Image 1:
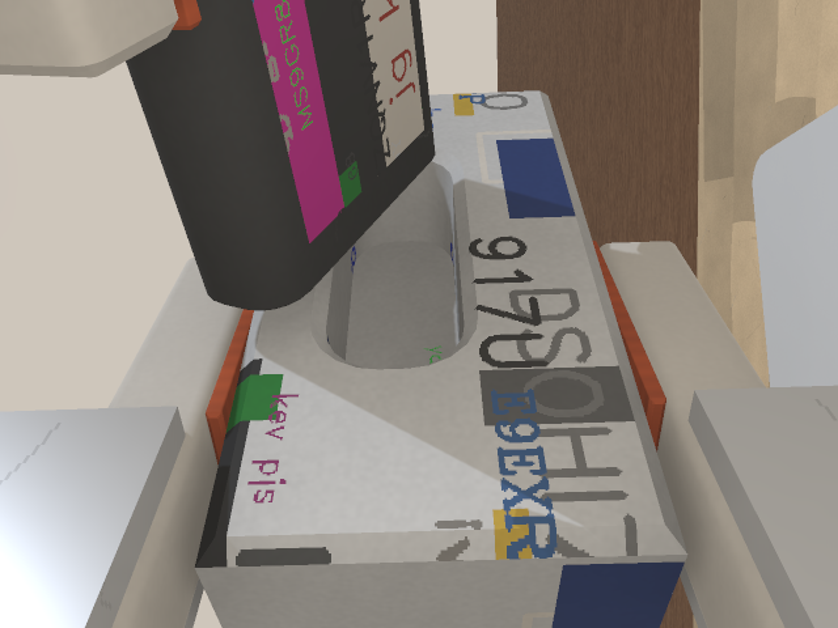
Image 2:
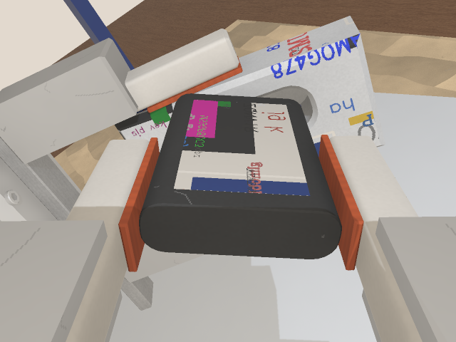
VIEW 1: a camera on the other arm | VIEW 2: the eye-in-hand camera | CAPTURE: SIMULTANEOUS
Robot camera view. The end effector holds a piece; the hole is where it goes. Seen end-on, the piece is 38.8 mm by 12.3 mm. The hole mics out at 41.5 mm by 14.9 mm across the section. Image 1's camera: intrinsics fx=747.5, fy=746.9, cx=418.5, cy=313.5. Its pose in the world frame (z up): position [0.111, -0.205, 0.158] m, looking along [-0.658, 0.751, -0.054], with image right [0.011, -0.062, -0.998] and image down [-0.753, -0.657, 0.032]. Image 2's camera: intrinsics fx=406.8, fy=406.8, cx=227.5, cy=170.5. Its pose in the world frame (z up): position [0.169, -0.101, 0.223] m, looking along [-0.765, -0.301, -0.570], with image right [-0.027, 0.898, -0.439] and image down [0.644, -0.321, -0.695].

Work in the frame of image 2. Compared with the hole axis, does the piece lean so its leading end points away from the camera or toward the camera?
away
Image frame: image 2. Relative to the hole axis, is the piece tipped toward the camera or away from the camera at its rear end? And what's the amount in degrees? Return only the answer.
toward, 6°
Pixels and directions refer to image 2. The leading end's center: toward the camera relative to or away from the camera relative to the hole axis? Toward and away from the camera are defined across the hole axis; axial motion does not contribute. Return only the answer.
toward
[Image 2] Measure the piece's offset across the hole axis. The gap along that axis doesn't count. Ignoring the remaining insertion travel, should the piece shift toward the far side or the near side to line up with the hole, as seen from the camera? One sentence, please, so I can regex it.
It should shift toward the far side.
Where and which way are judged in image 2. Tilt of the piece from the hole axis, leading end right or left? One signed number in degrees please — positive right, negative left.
-2
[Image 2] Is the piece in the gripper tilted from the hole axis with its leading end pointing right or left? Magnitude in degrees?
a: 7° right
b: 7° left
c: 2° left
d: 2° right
c
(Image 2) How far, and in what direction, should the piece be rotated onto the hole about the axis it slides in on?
26 degrees counterclockwise
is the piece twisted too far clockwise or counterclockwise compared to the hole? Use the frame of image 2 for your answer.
clockwise
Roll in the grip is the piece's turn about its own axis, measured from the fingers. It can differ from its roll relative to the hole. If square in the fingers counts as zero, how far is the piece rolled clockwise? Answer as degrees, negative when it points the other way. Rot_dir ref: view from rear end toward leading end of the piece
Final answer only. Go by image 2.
+5
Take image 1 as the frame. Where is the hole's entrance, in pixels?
(395, 236)
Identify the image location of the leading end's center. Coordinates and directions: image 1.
(333, 212)
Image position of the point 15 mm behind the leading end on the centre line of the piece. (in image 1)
(308, 88)
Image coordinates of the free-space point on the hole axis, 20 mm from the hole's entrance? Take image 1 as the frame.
(385, 78)
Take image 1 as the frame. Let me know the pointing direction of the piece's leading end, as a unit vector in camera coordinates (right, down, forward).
[0.11, 0.79, 0.61]
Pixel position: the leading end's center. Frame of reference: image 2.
(238, 114)
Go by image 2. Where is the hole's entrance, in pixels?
(248, 125)
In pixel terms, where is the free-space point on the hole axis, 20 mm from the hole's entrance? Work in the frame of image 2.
(247, 162)
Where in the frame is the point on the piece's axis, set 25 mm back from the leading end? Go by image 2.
(239, 155)
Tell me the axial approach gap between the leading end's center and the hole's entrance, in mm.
4.0 mm
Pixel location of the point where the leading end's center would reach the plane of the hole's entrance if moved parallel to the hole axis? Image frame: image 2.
(239, 108)
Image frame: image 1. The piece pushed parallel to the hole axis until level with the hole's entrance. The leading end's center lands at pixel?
(337, 240)
